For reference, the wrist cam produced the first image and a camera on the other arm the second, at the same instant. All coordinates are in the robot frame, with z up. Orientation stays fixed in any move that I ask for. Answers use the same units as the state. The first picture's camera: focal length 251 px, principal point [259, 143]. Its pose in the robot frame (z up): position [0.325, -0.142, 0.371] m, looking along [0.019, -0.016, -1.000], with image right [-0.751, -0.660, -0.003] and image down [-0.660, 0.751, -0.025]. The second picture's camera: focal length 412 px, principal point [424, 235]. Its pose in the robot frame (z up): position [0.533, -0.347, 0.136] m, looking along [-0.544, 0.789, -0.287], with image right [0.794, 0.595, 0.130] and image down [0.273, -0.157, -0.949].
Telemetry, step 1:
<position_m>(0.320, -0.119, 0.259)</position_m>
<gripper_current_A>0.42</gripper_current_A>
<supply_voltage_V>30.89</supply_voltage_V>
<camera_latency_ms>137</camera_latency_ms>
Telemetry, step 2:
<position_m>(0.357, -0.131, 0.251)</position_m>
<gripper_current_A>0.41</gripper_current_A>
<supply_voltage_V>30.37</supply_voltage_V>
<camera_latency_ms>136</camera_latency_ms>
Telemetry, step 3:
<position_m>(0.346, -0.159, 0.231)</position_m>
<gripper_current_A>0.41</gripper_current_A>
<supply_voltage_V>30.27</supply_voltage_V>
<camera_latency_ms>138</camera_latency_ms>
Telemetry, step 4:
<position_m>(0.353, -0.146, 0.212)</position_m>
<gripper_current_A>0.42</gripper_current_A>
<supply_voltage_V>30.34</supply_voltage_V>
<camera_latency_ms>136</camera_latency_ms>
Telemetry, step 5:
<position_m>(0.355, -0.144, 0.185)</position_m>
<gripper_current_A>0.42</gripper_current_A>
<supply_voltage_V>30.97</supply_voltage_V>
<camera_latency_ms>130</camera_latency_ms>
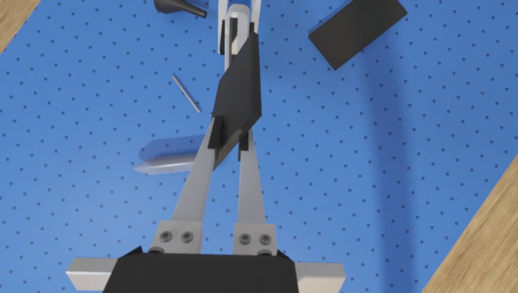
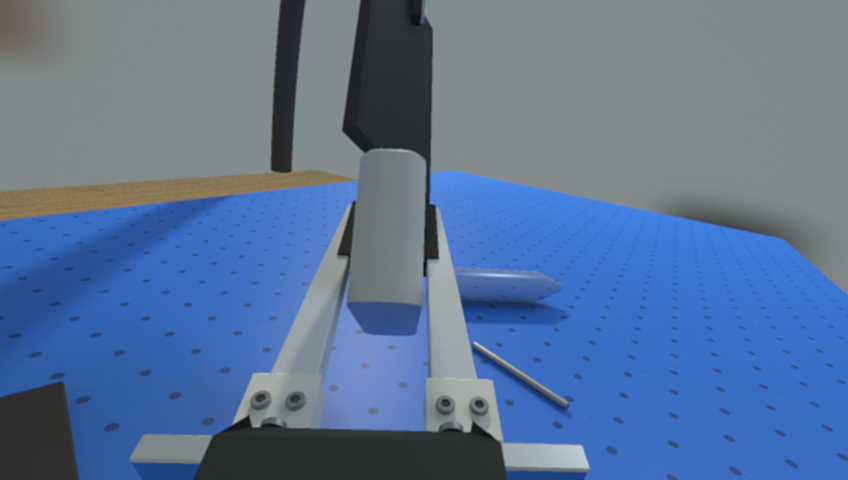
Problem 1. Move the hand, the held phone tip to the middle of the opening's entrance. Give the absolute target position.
(0.366, -0.148, 0.178)
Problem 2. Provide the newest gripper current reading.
0.42 A
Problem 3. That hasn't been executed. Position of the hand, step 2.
(0.357, -0.131, 0.251)
